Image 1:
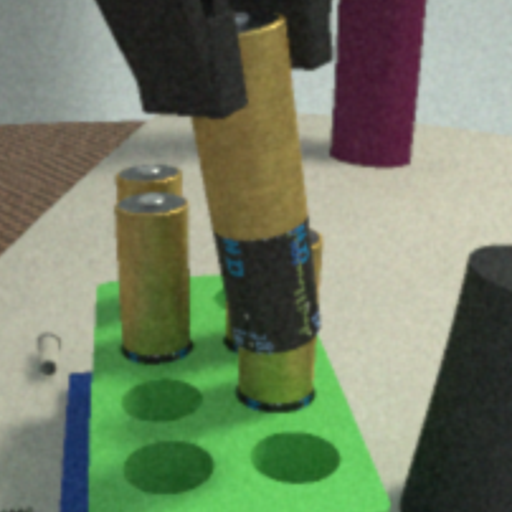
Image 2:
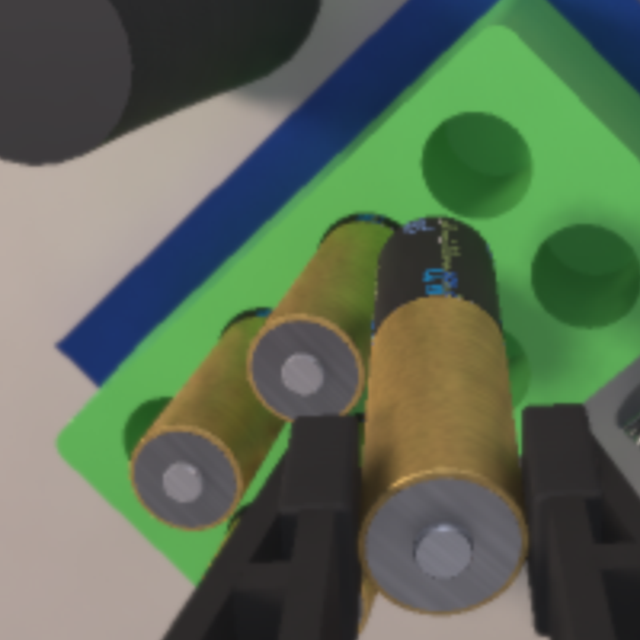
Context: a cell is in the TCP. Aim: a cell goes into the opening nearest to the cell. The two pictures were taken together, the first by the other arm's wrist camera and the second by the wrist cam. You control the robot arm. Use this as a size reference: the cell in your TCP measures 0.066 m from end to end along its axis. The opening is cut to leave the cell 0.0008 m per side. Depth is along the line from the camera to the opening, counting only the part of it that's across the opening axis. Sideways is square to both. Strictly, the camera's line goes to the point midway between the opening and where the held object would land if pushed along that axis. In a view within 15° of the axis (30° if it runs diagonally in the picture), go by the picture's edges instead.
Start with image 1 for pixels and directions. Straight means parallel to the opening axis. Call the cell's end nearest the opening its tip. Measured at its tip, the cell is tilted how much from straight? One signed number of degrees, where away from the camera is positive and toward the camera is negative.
+7.7°
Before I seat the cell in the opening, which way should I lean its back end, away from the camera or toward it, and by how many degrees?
Away from the camera, by 7.7 degrees.
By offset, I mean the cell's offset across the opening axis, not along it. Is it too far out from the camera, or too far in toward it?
Too far out from the camera, 6.1 mm.
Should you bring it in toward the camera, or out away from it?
In toward the camera
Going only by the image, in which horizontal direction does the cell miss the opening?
Leftward
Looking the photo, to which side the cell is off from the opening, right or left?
Left
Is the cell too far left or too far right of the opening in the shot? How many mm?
Left, 5.2 mm
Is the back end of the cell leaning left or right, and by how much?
Left, 9.0°
